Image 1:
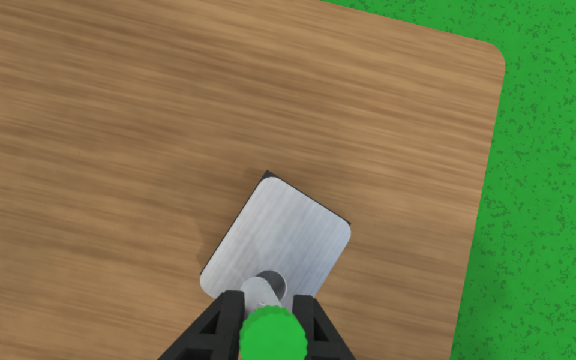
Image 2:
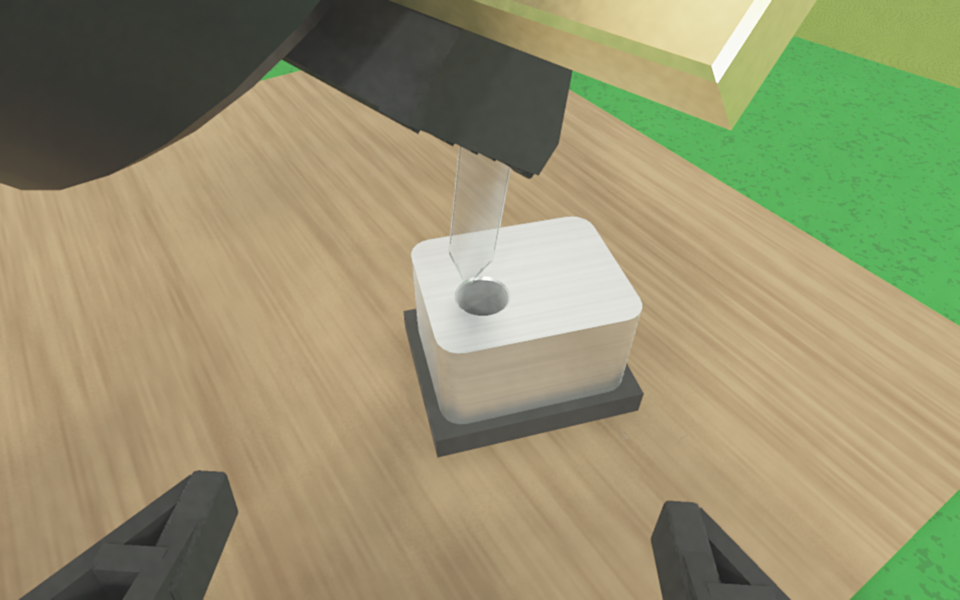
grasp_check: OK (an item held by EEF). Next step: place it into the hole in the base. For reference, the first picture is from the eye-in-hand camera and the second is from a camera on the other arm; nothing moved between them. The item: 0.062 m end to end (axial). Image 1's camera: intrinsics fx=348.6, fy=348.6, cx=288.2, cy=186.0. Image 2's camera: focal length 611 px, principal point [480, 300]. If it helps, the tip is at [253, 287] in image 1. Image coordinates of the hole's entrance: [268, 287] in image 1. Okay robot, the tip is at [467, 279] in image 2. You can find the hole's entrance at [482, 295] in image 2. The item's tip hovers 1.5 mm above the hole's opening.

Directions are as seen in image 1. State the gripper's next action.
Tilt the item's rear end 8° to the left, pivoting on its tip. Shift the item 6 mm to the right. Then slide it straight in.
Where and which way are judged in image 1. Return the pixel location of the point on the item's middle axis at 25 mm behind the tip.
[259, 303]
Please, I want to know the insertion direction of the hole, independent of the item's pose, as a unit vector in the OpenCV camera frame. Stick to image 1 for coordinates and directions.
[-0.04, 0.07, 1.00]
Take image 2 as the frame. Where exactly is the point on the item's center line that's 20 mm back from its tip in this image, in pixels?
[475, 221]
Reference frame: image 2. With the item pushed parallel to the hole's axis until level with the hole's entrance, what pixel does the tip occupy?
[467, 283]
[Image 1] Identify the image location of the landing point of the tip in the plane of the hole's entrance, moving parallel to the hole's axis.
[254, 286]
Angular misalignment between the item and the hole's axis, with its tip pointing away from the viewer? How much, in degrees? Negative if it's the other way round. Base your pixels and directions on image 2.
5
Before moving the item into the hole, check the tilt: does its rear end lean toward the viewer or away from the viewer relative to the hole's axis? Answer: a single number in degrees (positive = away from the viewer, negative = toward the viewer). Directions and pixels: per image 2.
-5
